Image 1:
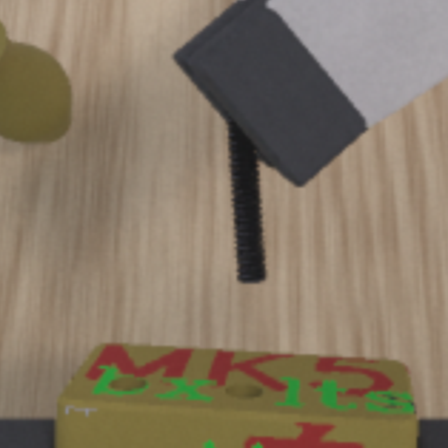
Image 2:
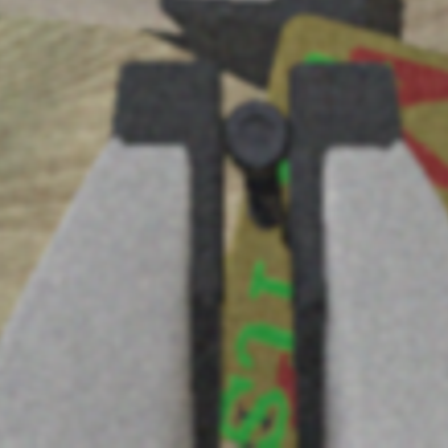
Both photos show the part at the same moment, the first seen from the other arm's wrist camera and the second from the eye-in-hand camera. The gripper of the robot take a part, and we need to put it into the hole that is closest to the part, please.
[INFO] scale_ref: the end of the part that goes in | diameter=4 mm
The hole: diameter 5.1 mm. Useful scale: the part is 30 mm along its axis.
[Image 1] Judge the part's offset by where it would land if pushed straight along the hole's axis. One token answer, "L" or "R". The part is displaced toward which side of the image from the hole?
R

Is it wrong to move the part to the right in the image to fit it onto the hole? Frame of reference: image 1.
Yes

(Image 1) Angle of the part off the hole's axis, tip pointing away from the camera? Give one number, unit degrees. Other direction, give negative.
1.6

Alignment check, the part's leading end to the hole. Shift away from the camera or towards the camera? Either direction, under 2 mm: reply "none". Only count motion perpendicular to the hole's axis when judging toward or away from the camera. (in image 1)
Away

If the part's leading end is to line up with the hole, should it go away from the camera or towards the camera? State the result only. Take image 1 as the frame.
Away
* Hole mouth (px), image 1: (244, 391)
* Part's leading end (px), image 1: (252, 279)
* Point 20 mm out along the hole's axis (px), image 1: (248, 239)
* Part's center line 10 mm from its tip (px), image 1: (246, 202)
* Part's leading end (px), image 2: (266, 212)
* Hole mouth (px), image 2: (301, 231)
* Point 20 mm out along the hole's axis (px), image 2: (301, 208)
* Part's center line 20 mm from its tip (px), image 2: (259, 162)
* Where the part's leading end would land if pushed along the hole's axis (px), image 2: (269, 230)
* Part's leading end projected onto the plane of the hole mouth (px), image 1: (248, 401)
